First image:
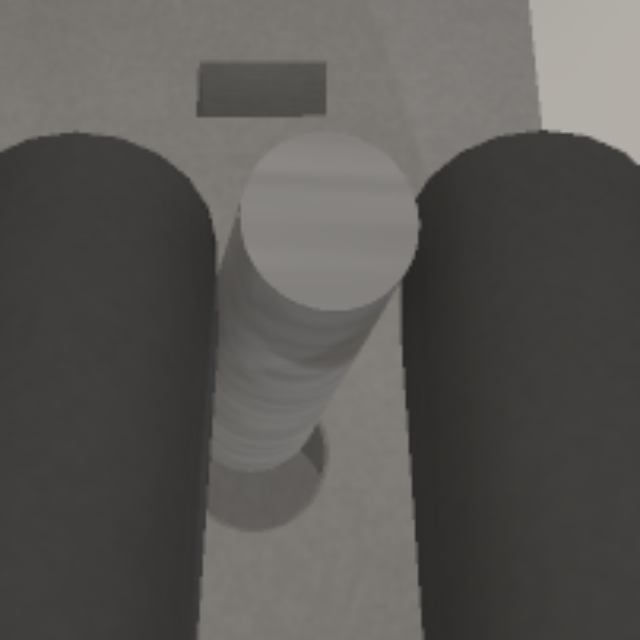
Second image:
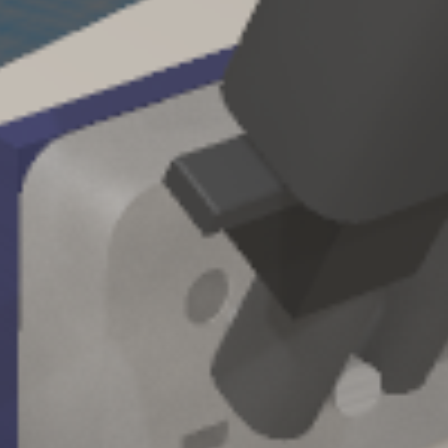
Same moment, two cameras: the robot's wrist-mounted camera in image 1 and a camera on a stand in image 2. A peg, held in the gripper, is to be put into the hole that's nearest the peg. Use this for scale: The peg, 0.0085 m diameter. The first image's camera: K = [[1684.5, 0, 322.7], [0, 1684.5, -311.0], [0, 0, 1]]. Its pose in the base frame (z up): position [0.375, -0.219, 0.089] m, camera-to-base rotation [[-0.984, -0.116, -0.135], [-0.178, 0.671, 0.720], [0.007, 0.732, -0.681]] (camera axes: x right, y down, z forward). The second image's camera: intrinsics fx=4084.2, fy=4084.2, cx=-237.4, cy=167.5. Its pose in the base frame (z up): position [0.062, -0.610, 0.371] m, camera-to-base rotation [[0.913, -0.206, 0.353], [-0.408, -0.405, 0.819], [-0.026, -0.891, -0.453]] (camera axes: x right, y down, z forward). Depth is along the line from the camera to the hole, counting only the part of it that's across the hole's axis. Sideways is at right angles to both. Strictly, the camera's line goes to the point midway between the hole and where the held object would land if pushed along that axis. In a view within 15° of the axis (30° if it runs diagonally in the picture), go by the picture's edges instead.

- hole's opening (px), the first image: x=255, y=452
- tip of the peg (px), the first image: x=250, y=397
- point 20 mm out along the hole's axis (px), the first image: x=244, y=331
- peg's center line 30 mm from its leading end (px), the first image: x=323, y=234
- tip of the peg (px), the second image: x=247, y=321
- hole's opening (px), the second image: x=208, y=297
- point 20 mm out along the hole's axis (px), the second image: x=289, y=345
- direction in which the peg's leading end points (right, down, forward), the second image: [-0.43, -0.30, 0.85]
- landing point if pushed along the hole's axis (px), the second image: x=208, y=297
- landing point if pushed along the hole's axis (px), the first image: x=255, y=453

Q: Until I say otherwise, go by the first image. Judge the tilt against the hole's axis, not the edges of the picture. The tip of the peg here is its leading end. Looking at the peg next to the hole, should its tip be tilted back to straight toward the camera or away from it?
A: Its tip should be tilted back toward the camera.

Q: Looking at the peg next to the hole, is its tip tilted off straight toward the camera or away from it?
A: Its tip is tilted off away from the camera.
